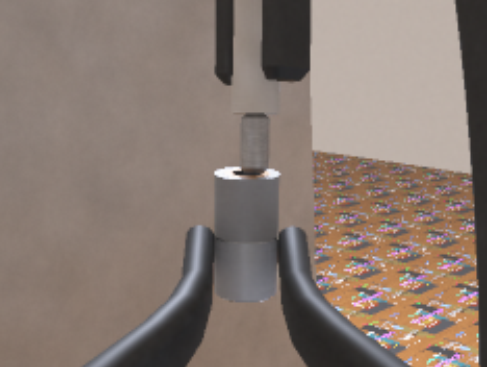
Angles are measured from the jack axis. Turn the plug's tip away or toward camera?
away

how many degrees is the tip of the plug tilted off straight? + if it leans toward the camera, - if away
+11.0°

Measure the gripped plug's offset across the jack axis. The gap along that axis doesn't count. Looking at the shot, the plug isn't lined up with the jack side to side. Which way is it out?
Right

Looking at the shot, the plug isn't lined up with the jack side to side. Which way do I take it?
Left

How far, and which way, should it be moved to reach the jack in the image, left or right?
1.3 mm left
